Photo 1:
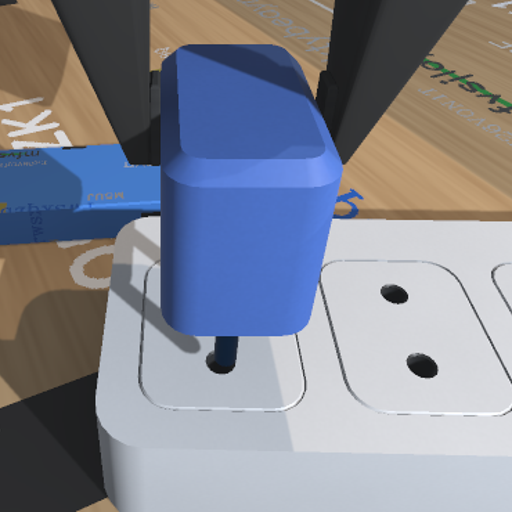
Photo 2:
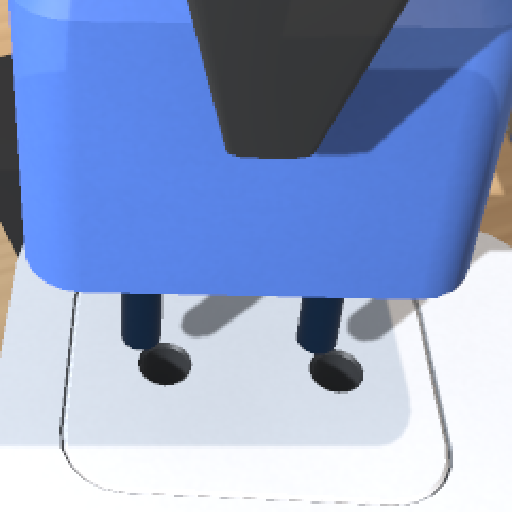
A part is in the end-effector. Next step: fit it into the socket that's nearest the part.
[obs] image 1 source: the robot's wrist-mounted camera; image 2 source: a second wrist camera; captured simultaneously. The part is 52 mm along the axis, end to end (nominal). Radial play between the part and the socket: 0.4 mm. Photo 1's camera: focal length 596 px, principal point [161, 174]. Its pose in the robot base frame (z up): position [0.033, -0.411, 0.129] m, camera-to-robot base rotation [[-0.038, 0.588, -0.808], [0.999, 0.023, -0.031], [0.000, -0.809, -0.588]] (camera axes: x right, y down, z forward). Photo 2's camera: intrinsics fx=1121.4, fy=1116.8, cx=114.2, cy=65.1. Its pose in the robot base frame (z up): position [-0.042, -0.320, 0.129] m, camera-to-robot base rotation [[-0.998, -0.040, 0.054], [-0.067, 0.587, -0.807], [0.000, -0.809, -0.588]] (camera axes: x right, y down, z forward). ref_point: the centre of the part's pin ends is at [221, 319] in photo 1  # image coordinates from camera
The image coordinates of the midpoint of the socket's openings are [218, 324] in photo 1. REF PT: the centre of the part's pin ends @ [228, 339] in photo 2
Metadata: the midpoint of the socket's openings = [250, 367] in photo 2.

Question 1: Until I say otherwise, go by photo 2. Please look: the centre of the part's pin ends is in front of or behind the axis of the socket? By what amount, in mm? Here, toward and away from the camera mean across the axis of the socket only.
in front, 0.5 mm
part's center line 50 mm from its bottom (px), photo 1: [239, 106]
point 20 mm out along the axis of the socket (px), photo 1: [223, 255]
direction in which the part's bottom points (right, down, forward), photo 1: [0.00, 0.81, 0.59]
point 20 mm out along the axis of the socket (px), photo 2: [264, 238]
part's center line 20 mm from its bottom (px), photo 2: [240, 205]
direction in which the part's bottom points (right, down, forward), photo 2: [0.00, 0.81, 0.59]
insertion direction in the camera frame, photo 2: [0.00, 0.81, 0.59]
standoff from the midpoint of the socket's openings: 4.7 mm
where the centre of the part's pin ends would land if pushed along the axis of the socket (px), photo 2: [225, 367]
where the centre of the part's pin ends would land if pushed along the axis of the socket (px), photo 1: [219, 334]
